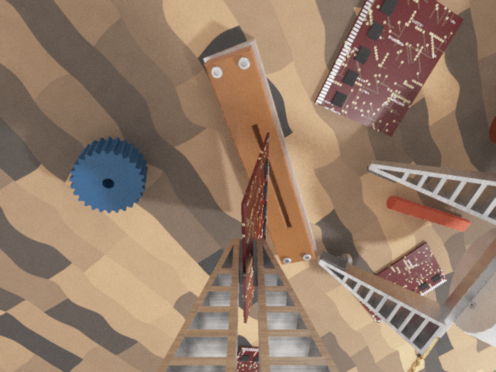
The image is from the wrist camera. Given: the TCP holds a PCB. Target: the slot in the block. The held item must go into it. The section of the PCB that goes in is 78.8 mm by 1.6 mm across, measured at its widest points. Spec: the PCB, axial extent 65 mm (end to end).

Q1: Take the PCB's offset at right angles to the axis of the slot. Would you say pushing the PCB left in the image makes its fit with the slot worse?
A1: Yes
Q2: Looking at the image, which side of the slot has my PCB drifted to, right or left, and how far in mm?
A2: Left, 4 mm
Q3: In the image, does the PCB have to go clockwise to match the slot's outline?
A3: No.
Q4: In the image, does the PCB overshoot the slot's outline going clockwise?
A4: Yes.
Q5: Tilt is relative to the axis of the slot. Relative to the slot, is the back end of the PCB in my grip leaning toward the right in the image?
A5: No
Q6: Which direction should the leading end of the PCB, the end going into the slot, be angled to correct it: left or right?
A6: left
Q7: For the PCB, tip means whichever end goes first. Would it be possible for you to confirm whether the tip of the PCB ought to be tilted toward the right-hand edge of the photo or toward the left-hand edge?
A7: It ought to be tilted toward the left-hand edge.
